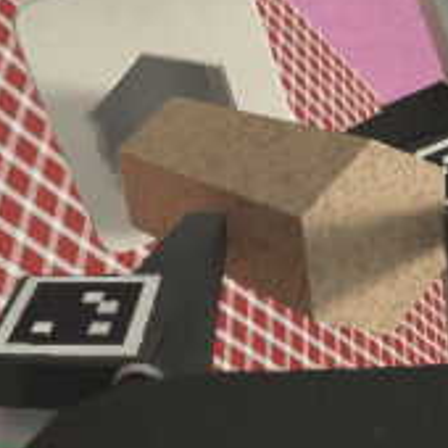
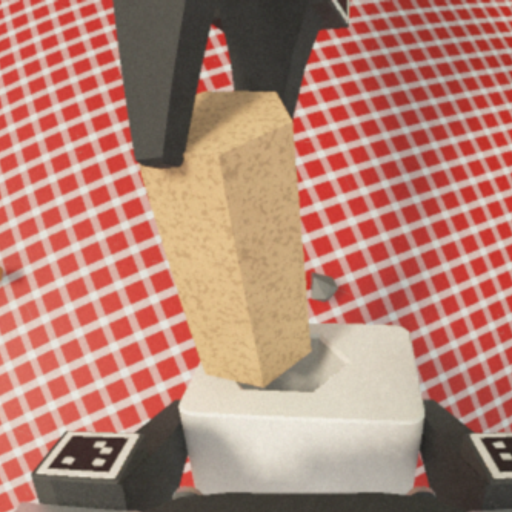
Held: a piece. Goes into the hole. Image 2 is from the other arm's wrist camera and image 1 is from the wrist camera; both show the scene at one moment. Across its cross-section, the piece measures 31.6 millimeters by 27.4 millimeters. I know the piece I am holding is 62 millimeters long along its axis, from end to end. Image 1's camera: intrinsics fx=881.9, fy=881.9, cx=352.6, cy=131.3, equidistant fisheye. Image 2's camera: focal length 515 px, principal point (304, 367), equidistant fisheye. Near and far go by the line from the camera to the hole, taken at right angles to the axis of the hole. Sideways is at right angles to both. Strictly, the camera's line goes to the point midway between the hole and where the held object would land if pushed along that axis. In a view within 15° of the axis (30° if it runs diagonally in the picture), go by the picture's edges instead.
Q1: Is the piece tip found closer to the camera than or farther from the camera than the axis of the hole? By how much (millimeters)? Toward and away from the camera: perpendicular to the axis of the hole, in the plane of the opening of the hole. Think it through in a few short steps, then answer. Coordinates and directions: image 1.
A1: Image 1: tip at (183, 170), hole at (167, 128)
Image 2: tip at (253, 340), hole at (284, 359)
Let g be the gap along the axis, d the offset away from image 1's camera, and s the offset to the right in image 1
s ≈ -0.7 mm
In image 1 it looks 9.2 mm out along the axis: 0.29 g + 0.96 d + 0.01 s = 9.2
In image 2 it looks 5.3 mm out along the axis: 0.86 g + 0.03 d - 0.5 s = 5.3
Solving: g = 5.5 mm, d = 7.9 mm
=> farther, 7.9 mm
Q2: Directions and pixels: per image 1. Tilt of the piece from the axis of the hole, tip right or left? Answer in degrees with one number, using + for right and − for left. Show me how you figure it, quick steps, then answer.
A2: Tip at (183, 170)
50 mm back along its center line: (332, 224)
If it were straight, that would be at (231, 270)
The difference has a component of 112.8 px right
At about 6.4 px/mm, that's 112.8 / 6.4 = 17.6 mm
Its tail end leans asin(17.6 / 50) = 21° that way, so its tip points left
=> -21
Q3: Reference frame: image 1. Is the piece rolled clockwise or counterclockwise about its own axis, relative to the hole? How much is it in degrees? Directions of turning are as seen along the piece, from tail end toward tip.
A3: clockwise, 13°
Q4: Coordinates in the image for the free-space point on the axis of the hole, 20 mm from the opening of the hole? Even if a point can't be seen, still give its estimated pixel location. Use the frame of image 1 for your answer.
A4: (181, 156)
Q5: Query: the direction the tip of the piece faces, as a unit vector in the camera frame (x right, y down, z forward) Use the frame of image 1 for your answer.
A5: [-0.63, -0.13, 0.77]
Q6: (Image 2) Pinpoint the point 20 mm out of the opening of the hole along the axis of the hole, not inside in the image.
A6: (281, 289)
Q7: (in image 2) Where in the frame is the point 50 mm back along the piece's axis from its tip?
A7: (220, 173)
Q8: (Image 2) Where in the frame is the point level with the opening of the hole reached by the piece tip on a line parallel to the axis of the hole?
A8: (254, 358)
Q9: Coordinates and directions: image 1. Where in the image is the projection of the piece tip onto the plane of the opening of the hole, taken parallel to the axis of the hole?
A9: (180, 163)
